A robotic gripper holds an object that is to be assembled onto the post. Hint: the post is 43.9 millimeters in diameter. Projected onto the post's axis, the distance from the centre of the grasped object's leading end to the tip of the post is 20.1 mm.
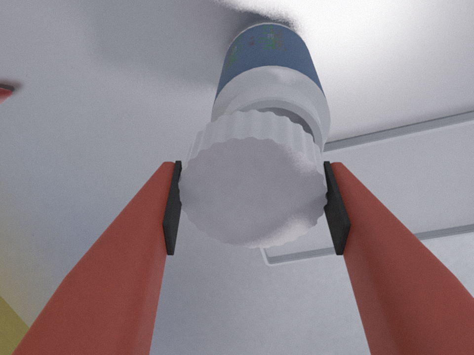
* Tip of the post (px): (270, 147)
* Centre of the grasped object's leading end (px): (253, 170)
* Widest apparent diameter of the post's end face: 102 px
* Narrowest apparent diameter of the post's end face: 88 px
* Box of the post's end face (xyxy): [220, 99, 322, 188]
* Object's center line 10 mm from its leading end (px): (252, 187)
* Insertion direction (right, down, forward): [0.05, -0.57, 0.82]
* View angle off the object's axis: 38 deg
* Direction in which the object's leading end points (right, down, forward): [0.08, -0.63, 0.77]
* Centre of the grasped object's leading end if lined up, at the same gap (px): (272, 175)
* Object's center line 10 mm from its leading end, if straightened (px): (253, 186)
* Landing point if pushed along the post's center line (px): (254, 142)
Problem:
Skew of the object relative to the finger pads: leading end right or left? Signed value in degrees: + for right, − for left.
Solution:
5
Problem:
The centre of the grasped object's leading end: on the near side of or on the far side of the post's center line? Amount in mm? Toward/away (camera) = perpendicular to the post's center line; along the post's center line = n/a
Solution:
Near side, 2 mm
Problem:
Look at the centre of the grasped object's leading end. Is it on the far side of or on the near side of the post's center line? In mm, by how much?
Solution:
Near side, 2 mm
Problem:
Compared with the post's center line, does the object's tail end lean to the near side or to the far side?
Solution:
Far side
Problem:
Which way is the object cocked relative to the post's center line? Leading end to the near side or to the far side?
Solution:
Near side
